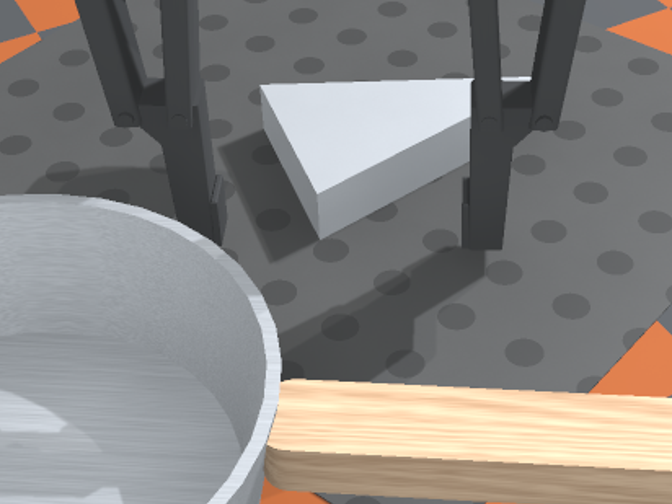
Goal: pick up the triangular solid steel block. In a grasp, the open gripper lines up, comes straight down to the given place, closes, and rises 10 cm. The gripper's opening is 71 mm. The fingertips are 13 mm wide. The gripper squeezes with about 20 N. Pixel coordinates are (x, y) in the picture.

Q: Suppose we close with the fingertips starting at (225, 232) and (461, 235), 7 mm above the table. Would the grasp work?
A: No.
